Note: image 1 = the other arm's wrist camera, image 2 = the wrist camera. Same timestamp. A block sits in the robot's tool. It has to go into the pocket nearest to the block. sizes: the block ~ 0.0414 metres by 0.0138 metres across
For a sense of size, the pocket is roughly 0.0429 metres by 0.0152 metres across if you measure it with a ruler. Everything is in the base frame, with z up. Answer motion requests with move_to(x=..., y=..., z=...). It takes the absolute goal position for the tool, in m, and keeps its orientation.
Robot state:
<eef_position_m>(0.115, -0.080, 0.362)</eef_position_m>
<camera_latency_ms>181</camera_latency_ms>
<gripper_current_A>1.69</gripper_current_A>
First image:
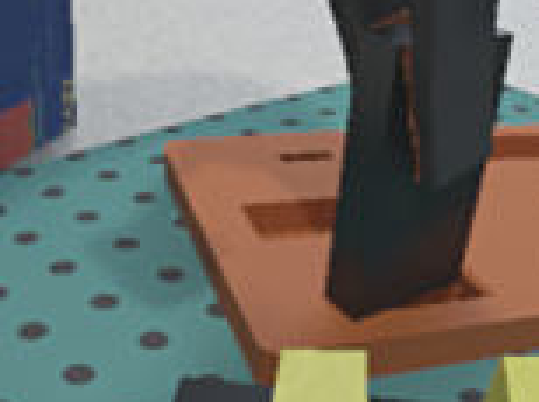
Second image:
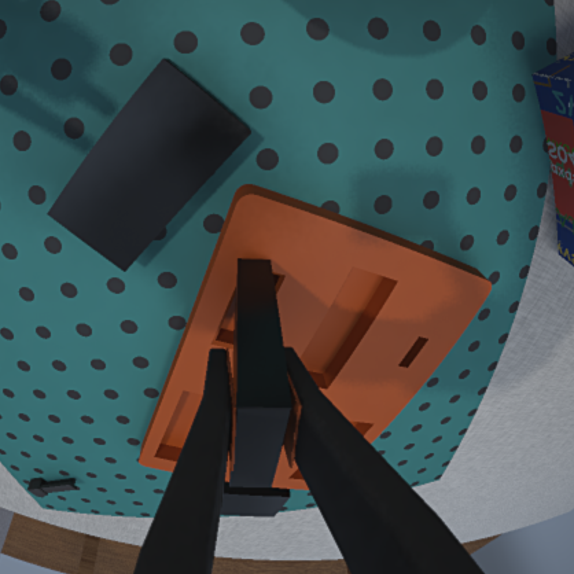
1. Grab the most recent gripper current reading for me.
1.69 A
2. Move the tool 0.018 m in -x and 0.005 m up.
move_to(x=0.097, y=-0.080, z=0.367)
